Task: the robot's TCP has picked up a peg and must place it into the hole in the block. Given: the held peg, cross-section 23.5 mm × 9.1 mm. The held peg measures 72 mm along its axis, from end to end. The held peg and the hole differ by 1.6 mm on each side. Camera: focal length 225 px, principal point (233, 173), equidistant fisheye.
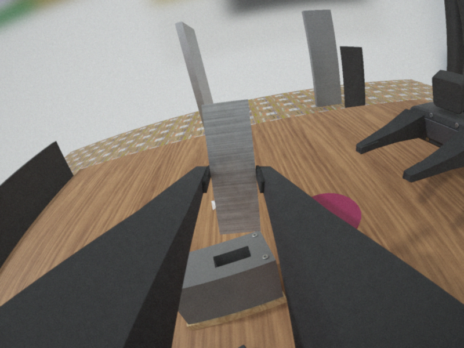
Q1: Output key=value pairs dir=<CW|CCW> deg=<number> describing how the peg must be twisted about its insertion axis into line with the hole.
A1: dir=CCW deg=11
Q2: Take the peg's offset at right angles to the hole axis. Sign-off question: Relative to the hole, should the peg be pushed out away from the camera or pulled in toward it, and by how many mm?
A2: Out away from the camera, 13.8 mm
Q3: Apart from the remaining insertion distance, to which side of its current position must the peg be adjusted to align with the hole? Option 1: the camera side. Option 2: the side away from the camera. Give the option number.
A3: 2
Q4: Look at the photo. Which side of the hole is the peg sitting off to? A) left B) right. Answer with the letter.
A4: B
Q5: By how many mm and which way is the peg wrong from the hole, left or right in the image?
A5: 10.6 mm right
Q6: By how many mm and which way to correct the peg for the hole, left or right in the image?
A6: 10.6 mm left
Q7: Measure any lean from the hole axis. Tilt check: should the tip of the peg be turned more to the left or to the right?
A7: right
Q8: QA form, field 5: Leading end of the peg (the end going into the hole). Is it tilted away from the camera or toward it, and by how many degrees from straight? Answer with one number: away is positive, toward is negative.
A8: -6°
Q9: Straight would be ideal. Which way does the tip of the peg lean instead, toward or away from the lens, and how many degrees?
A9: Toward the lens, 6°
